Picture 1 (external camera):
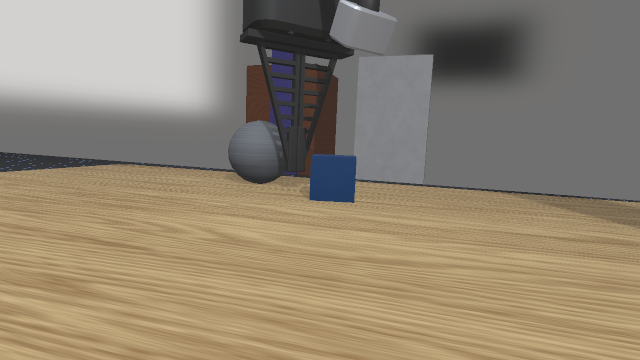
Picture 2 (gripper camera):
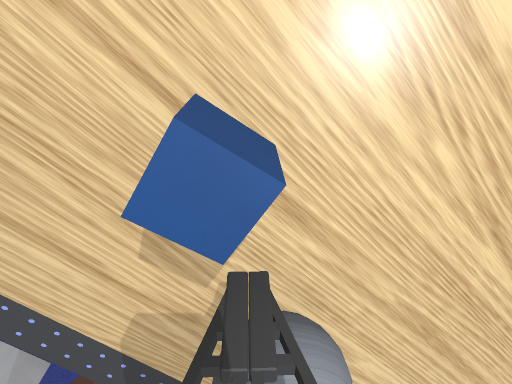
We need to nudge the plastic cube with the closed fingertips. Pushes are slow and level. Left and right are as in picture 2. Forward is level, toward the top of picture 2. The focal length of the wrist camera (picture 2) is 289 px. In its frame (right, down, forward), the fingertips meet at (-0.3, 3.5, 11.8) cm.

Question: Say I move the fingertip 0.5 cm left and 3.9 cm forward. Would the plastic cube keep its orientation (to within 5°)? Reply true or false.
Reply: true

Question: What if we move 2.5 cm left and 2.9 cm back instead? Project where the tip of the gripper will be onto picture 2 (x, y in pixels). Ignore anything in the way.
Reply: (194, 325)

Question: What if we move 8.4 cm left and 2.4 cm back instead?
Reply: (57, 321)
